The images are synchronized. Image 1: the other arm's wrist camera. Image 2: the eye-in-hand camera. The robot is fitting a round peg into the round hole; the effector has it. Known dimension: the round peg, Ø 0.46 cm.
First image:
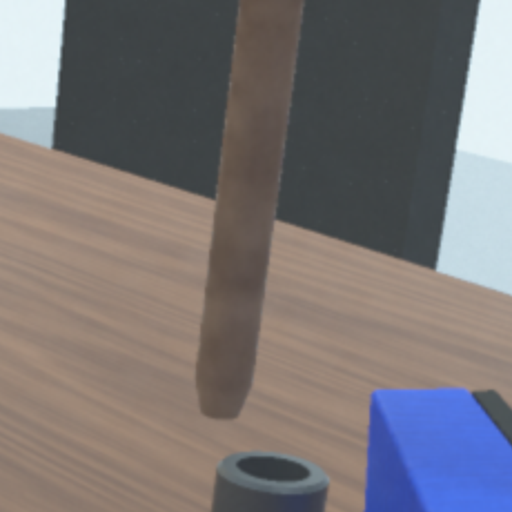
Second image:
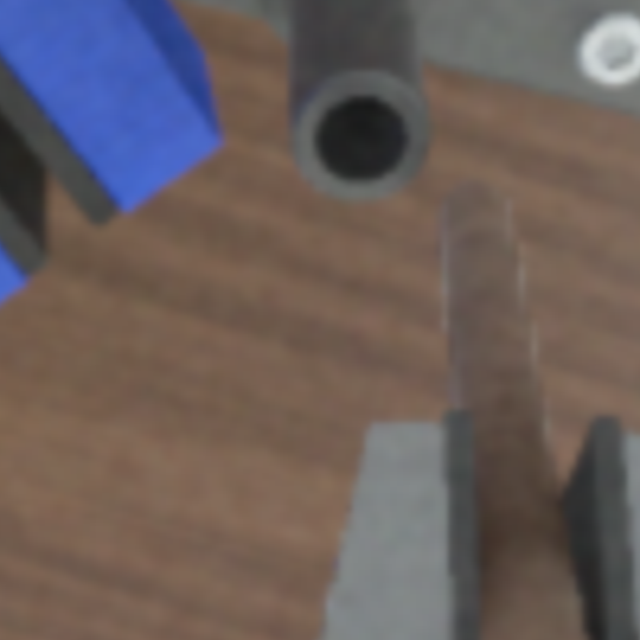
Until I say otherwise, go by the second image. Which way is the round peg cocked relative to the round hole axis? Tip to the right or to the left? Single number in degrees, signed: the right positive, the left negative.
+1

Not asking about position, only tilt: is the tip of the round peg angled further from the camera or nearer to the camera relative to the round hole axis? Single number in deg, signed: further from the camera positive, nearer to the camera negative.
+4

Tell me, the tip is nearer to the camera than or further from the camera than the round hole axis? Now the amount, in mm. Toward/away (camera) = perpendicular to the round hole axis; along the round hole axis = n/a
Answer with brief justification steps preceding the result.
The second image: tip at (473, 203), round hole at (361, 140)
The first image: tip at (219, 412), round hole at (273, 468)
Let g be the gap along the axis, d the offset away from the second image's camera, and s the offset to the right in the second image
s ≈ 6.2 mm
In the second image it looks 4.6 mm out along the axis: 0.39 g + 0.92 d - 0.05 s = 4.6
In the first image it looks 3.8 mm out along the axis: 0.95 g + 0.31 d + 0.09 s = 3.8
Solving: g = 1.9 mm, d = 4.5 mm
=> 4.5 mm further
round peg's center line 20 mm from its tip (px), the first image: (250, 165)
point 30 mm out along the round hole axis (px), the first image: (328, 72)
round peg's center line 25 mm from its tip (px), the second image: (495, 373)
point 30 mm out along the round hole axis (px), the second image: (382, 370)
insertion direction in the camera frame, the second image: [0.07, -0.54, 0.84]
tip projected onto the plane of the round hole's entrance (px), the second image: (471, 189)
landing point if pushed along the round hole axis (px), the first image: (216, 436)
